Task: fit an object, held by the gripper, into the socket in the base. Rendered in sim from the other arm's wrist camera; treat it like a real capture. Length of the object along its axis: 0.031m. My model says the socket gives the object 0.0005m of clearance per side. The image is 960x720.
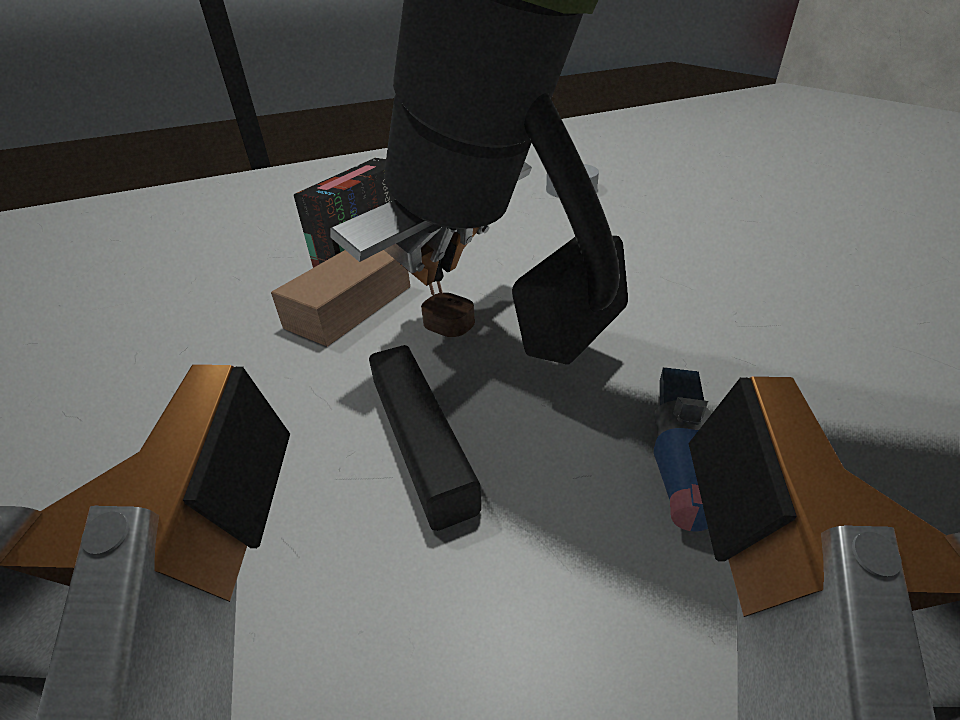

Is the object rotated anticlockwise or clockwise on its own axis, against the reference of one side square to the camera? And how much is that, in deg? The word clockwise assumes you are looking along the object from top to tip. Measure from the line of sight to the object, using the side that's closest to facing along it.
Hard to tell from this view: somewhere between 54 degrees clockwise and 14 degrees clockwise. A closer look or another angle would help.

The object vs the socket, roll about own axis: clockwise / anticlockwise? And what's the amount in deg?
Can't tell exactly from this view: somewhere between 16 degrees anticlockwise and 56 degrees anticlockwise. I'd look again from closer, or from another side.

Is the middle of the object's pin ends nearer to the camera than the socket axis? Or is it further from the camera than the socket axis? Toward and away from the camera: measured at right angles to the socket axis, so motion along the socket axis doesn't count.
Further

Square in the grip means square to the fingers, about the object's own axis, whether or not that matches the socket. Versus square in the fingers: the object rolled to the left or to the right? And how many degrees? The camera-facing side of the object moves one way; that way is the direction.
Can't tell exactly from this view: somewhere between 0 degrees and 39 degrees right. I'd look again from closer, or from another side.

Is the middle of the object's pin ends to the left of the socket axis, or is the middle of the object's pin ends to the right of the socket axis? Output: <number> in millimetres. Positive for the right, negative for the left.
-8.9

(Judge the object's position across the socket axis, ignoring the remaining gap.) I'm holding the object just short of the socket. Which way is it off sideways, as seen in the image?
Left.

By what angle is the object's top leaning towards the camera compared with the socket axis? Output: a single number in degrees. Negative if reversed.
-7

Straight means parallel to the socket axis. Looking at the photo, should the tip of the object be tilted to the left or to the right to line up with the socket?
To the left.
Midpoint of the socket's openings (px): (453, 300)
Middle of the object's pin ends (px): (437, 294)
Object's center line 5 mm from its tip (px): (435, 286)
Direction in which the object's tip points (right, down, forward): [0.19, 0.84, 0.51]
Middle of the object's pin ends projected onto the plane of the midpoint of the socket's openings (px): (437, 298)
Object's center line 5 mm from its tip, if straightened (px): (436, 286)
